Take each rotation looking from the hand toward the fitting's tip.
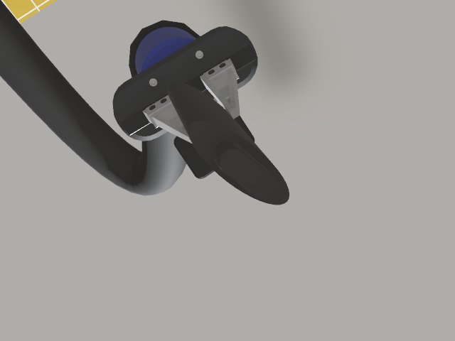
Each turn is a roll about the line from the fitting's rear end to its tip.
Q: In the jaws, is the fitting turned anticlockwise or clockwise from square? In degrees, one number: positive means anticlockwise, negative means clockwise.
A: -19

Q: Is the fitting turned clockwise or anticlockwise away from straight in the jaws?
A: Clockwise

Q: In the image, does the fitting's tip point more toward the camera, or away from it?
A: Toward
